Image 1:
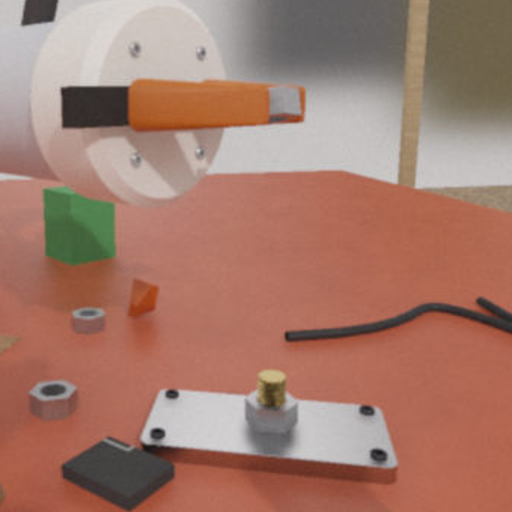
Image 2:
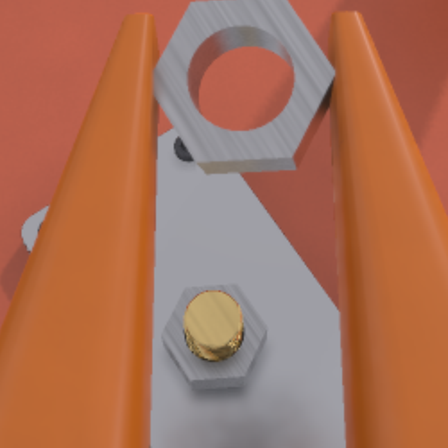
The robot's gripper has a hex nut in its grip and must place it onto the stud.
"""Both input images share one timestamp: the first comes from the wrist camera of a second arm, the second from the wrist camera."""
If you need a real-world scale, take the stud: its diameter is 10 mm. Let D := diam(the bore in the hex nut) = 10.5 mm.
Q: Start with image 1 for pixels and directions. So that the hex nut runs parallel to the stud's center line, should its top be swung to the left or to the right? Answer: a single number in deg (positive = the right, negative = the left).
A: +7
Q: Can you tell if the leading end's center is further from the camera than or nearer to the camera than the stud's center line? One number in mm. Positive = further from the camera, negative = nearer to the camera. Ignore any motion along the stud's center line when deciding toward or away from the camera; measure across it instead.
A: -5
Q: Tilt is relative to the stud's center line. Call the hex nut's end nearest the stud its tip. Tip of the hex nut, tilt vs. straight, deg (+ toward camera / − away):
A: 12°
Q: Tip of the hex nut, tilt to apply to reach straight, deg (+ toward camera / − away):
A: -12°
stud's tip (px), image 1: (272, 375)
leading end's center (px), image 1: (271, 120)
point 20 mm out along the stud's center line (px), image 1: (273, 320)
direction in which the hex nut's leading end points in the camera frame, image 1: [0.10, 1.00, -0.02]
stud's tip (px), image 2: (212, 317)
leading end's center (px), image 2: (248, 95)
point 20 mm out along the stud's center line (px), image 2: (209, 284)
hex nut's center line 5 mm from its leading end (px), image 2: (244, 85)
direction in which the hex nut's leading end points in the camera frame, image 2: [0.10, 0.26, 0.96]
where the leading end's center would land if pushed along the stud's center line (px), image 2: (249, 313)
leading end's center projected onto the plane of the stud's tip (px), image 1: (263, 381)
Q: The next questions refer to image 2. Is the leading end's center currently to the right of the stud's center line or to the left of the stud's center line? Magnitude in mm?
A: right, 6 mm
